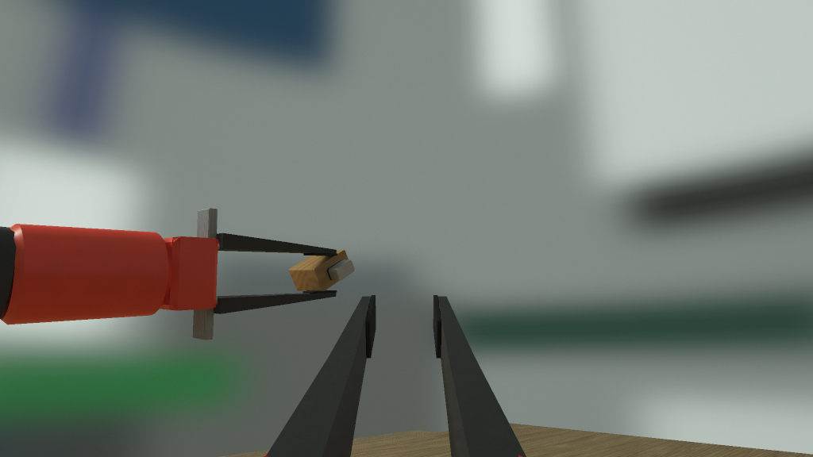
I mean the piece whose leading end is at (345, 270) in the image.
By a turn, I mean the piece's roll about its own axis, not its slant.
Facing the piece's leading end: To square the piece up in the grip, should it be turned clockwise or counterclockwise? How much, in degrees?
27° clockwise

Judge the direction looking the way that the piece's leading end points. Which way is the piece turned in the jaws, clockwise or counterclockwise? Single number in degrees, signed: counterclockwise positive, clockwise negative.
-27

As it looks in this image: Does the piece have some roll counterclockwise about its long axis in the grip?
yes
